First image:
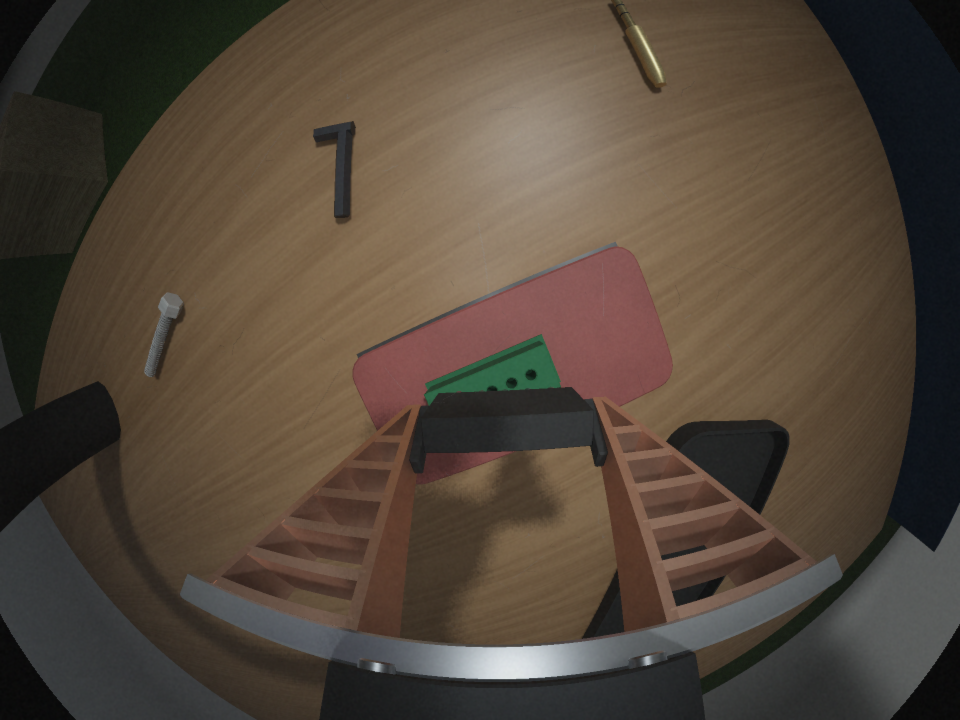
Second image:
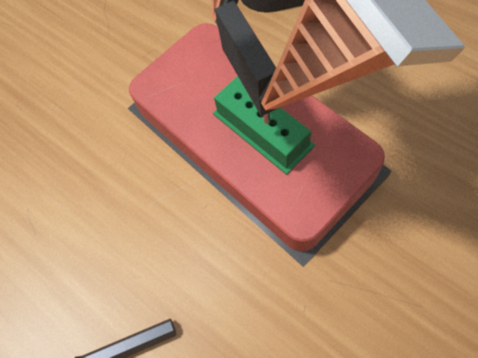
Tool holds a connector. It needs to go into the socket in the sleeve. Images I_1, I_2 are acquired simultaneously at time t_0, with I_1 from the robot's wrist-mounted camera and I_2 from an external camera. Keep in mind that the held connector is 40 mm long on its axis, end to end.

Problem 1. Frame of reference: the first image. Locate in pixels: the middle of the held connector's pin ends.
[504, 393]

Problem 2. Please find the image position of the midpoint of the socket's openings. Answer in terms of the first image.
[492, 391]

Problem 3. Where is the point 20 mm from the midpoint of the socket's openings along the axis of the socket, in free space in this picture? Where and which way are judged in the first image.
[491, 406]

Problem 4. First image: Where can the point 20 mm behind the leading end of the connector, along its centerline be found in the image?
[506, 409]

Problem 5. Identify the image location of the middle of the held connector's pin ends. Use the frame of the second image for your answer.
[252, 95]

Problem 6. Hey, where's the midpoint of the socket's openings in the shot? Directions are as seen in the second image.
[261, 113]

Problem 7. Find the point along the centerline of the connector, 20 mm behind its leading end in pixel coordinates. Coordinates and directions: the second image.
[249, 70]

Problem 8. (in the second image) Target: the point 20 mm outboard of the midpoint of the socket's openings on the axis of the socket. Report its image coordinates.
[258, 90]

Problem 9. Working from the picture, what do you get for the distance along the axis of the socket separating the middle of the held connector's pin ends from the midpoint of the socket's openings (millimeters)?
10.9

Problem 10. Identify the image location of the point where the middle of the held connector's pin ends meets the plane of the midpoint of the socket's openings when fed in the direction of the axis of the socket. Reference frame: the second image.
[253, 107]

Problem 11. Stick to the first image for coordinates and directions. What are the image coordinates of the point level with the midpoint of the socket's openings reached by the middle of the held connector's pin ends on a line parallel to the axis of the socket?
[504, 386]

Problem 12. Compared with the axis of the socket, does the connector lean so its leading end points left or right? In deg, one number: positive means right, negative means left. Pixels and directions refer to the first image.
0

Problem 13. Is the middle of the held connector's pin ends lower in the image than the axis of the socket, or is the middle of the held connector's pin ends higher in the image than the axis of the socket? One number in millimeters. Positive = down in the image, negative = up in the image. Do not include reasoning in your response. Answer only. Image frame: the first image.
-2.0

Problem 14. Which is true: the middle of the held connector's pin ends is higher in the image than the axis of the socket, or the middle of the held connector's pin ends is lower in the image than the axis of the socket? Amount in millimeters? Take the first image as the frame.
2.0 mm higher

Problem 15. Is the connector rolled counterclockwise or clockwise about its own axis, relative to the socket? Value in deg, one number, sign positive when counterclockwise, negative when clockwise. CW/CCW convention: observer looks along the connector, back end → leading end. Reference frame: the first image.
-21

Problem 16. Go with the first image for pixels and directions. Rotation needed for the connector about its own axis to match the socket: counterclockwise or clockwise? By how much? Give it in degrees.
21 degrees counterclockwise

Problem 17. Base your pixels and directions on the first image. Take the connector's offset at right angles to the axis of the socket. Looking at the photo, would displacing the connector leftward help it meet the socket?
Yes

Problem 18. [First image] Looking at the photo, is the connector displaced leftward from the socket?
No

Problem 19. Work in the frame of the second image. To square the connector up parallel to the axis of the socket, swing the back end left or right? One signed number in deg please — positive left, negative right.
0
